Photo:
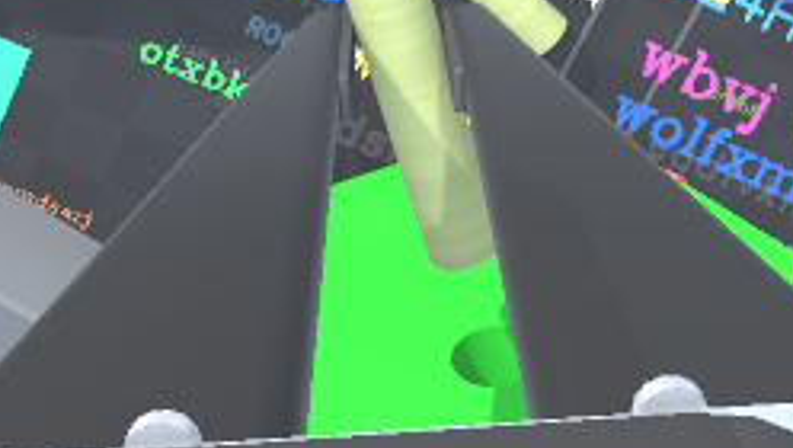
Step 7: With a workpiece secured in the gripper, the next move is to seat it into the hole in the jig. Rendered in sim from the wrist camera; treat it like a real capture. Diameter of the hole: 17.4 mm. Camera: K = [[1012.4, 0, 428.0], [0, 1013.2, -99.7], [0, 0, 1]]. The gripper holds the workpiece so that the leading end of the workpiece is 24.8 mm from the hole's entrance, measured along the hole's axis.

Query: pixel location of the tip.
[464, 247]
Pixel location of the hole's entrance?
[495, 355]
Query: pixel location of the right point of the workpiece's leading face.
[501, 237]
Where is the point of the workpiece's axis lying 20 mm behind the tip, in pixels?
[435, 152]
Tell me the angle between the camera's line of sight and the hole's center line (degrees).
53
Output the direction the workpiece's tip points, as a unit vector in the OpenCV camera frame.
[0.27, 0.93, 0.24]
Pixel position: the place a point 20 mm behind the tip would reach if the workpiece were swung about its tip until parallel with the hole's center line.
[452, 148]
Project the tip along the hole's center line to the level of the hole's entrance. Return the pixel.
[479, 363]
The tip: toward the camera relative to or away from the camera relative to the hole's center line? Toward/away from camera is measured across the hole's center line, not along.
toward
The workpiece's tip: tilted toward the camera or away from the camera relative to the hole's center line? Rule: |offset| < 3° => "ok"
ok
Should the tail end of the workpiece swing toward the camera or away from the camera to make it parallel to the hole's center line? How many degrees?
1° away
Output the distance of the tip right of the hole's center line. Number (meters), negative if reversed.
-0.003
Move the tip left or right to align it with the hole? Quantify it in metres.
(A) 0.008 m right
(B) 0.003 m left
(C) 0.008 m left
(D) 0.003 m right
D
